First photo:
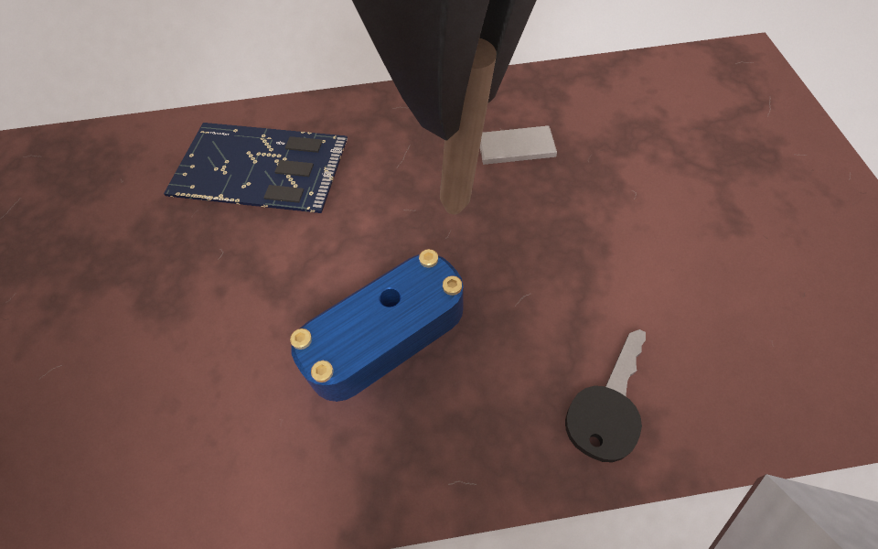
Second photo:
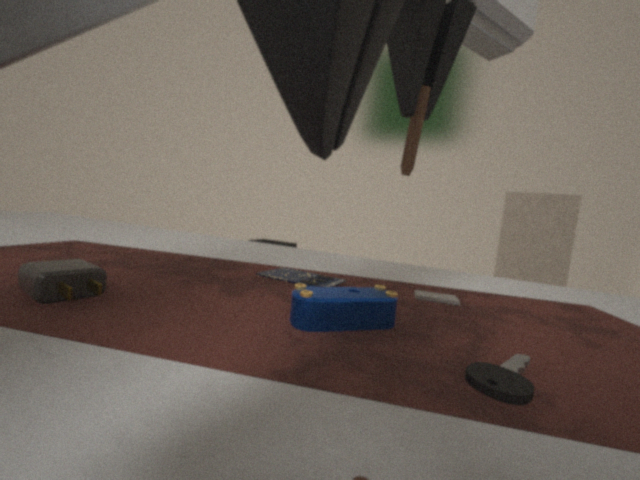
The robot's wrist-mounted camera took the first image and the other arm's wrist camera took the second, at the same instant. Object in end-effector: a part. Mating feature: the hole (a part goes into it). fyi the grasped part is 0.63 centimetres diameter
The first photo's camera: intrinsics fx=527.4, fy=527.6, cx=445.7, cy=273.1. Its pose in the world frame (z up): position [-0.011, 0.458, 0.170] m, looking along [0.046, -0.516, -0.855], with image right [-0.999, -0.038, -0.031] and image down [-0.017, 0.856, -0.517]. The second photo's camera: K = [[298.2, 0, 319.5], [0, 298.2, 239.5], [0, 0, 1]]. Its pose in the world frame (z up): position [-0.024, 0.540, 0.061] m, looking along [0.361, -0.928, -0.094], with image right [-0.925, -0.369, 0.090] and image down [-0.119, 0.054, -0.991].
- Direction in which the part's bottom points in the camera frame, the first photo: [-0.06, 0.45, 0.89]
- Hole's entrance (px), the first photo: [389, 297]
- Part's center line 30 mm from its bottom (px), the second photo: [418, 110]
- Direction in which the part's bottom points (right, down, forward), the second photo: [-0.15, 0.97, 0.20]
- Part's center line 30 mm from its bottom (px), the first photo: [467, 102]
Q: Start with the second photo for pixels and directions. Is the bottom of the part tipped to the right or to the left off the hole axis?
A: Left
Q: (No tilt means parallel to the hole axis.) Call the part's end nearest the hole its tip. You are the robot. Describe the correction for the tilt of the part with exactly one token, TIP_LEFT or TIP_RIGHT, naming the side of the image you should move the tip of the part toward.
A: TIP_RIGHT
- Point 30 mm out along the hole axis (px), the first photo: [376, 246]
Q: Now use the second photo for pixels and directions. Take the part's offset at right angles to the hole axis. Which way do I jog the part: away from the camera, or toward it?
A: away
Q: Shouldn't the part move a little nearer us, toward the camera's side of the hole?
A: No
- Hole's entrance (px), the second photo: [354, 290]
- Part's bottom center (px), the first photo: [453, 207]
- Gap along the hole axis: 65 mm
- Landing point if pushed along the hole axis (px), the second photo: [390, 304]
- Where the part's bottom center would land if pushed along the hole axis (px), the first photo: [457, 335]
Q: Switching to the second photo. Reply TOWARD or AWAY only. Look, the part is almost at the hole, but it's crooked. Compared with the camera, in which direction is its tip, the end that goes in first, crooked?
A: AWAY
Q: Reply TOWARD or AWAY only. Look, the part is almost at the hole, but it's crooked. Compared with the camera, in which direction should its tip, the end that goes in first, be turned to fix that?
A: TOWARD
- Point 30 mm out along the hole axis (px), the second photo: [359, 239]
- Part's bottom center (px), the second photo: [405, 175]
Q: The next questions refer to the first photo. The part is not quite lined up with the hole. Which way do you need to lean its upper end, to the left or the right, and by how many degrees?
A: To the left, 4.5°
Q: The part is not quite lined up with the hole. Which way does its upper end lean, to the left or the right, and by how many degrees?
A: To the right, 4.5°
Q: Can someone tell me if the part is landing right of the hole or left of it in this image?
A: It's landing right of it.
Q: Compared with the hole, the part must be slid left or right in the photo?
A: Left
